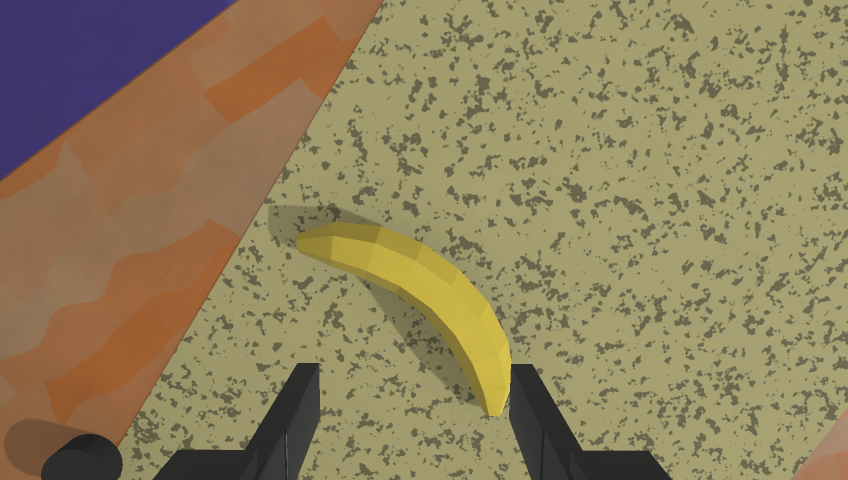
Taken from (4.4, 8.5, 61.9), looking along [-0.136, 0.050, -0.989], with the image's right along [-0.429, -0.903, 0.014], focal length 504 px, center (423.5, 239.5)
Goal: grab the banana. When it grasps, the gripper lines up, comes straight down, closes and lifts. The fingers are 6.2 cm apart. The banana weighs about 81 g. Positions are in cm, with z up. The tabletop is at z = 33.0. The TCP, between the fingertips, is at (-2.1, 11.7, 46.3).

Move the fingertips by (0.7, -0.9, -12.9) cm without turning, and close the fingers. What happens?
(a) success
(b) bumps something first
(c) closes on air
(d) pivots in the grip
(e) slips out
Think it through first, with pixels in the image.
Open fingertips: (370, 275) and (478, 276)
Their height above the table: 0.5 cm
Way in: a finger hits the banana at (366, 270).
Answer: b

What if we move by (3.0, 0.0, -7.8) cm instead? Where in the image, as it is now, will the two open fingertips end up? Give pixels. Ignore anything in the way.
(322, 263) and (454, 264)

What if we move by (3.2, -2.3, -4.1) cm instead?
(353, 252) and (510, 254)

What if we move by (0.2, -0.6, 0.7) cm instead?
(329, 387) and (528, 388)

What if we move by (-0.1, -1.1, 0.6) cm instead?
(349, 387) and (546, 387)

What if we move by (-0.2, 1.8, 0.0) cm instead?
(272, 418) and (461, 419)

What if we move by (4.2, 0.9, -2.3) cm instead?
(256, 274) and (428, 275)

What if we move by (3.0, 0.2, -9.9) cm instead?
(326, 257) and (448, 258)

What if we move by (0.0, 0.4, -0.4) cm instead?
(312, 389) and (497, 390)
